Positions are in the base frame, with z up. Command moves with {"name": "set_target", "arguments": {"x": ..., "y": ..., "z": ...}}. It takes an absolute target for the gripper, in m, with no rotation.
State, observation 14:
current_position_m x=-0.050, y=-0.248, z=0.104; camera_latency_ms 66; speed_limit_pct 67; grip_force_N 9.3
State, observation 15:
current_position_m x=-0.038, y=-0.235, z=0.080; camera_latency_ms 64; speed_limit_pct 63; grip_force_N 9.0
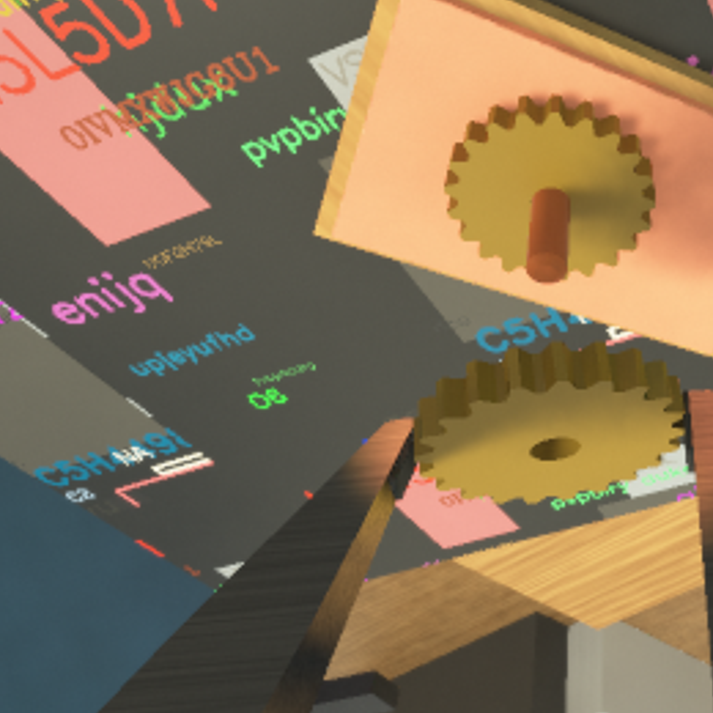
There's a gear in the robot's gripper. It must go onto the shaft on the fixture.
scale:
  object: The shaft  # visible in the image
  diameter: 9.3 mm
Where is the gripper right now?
x=-0.038, y=-0.235, z=0.080

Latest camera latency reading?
64 ms

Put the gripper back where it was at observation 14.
{"name": "set_target", "arguments": {"x": -0.050, "y": -0.248, "z": 0.104}}

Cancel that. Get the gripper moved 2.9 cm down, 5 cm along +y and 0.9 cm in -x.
{"name": "set_target", "arguments": {"x": -0.047, "y": -0.185, "z": 0.051}}

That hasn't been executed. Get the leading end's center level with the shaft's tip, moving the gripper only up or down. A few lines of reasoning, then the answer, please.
Now at x=-0.038, y=-0.235, z=0.080
Move by x=0.000, y=0.000, z=-0.038
x: -0.038 + 0.000 = -0.038
y: -0.235 + 0.000 = -0.235
z: 0.080 - 0.038 = 0.042
So: {"name": "set_target", "arguments": {"x": -0.038, "y": -0.235, "z": 0.042}}
